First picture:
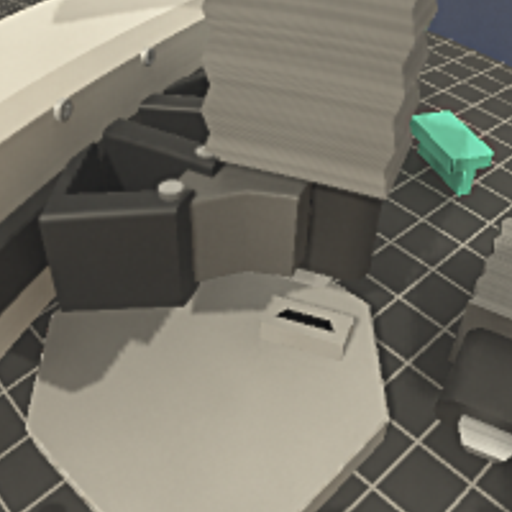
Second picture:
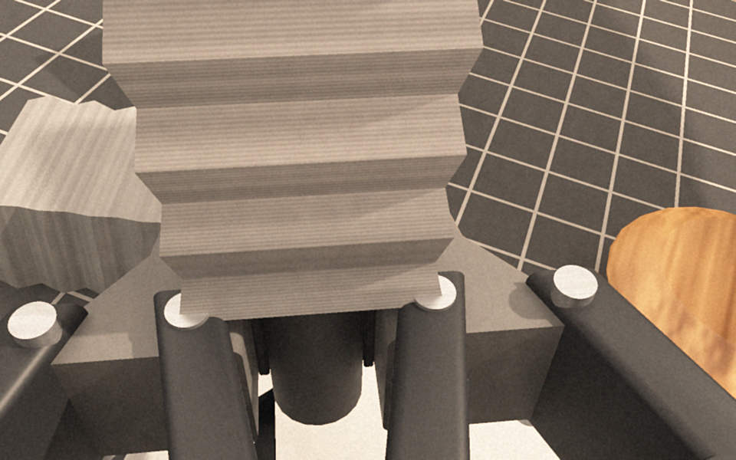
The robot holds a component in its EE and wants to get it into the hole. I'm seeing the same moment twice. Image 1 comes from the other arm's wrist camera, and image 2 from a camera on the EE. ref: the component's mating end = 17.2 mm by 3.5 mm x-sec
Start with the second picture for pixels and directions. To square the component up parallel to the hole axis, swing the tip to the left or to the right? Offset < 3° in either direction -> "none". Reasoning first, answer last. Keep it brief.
Tip at (316, 356)
50 mm back along its center line: (299, 89)
If it were straight, that would be at (349, 91)
The difference has a component of 50.0 px to the left
At about 9.52 px/mm, that's 50.0 / 9.52 = 5.3 mm
Its back end leans asin(5.3 / 50) = 6° that way, so its tip points to the right
Answer: Left

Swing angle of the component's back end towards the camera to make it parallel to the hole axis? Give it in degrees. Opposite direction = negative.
0

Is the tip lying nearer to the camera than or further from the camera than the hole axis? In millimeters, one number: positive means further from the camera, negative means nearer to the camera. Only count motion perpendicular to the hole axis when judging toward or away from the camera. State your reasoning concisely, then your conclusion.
The second picture: tip at (316, 356), hole at (265, 430)
The first picture: tip at (300, 279), hole at (306, 319)
Let g be the gap along the axis, d the offset away from the second picture's camera, and s the offset to the right in the second picture
s ≈ 7.4 mm
In the second picture it looks 11.1 mm out along the axis: 0.47 g + 0.88 d - 0.05 s = 11.1
In the first picture it looks 9.6 mm out along the axis: 0.66 g - 0.29 d - 0.7 s = 9.6
Solving: g = 22.8 mm, d = 0.9 mm
Answer: +0.9

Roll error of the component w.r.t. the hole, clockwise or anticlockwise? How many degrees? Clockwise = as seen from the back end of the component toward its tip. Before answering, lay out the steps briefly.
Across its tip, its midline runs from (308, 356) to (323, 355)
Matched to the hole, that would run from (308, 356) to (323, 355)
So it's rolled about 0°
Answer: 0°
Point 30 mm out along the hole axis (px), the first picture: (310, 237)
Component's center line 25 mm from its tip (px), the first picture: (308, 190)
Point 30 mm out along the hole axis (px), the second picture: (268, 330)
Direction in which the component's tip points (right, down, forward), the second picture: [-0.02, 0.69, 0.73]
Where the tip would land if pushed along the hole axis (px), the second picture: (307, 427)
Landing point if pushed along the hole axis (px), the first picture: (298, 339)

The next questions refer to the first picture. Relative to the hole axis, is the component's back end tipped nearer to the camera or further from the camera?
Further
